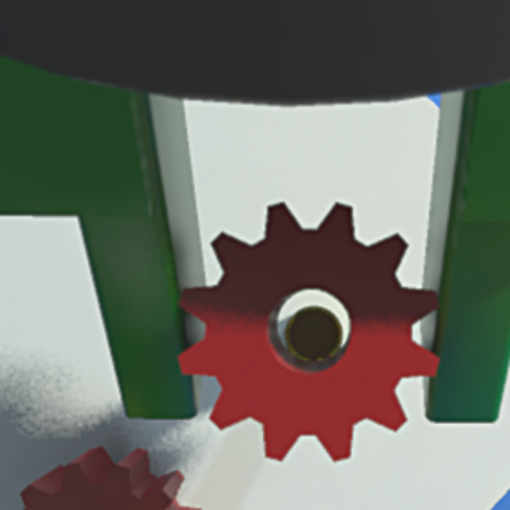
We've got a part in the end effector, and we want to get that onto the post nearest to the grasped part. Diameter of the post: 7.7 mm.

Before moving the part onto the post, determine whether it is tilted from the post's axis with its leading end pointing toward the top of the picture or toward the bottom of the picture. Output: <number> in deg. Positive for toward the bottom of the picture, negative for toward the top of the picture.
-1.5

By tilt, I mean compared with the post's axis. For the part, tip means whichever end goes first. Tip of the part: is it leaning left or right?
Right.

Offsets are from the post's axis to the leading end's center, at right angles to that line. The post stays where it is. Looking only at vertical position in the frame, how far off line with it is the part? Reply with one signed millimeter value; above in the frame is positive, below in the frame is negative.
+1.3 mm

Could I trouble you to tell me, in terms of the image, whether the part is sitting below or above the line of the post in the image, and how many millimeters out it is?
Above, 1.3 mm

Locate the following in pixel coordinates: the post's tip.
[314, 335]

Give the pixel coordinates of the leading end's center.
[313, 325]

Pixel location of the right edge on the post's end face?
[339, 335]

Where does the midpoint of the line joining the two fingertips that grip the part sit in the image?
[313, 364]

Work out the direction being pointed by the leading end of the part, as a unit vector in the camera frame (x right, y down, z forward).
[0.01, 0.01, 1.00]

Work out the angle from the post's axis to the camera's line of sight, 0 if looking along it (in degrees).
1.4

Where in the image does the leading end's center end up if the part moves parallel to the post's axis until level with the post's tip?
[312, 325]

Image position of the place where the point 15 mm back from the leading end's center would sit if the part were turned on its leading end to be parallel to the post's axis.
[315, 326]

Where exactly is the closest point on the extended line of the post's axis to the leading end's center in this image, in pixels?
[314, 335]
